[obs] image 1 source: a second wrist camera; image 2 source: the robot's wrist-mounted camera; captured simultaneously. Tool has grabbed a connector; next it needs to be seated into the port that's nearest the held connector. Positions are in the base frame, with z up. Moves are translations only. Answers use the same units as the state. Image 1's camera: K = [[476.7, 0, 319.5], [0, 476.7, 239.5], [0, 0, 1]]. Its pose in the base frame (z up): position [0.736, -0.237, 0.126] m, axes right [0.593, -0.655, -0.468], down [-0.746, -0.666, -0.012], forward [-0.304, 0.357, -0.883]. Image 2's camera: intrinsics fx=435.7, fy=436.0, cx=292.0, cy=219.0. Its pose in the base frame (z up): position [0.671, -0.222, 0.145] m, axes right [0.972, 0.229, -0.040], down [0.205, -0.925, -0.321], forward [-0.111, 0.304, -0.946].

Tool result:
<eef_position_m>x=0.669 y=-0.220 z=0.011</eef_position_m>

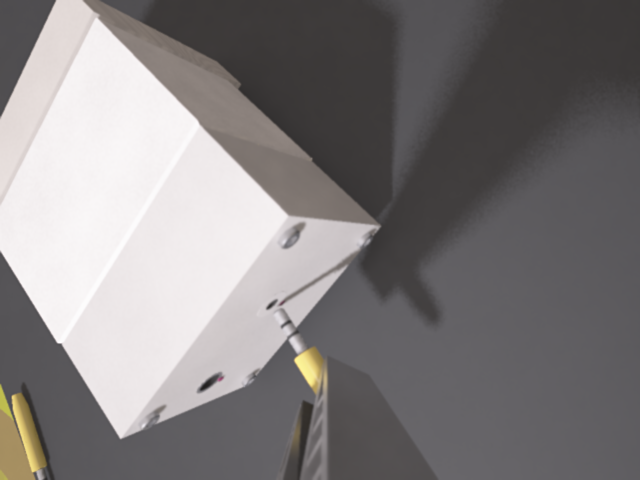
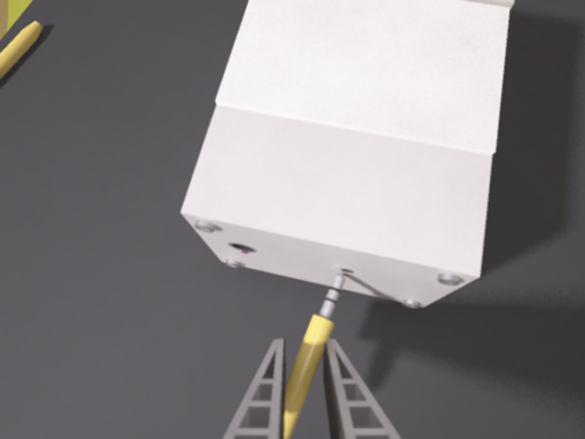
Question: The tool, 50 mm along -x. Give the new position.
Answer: x=0.619 y=-0.220 z=0.011
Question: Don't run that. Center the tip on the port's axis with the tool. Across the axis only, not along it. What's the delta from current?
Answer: x=0.002 y=0.000 z=0.003
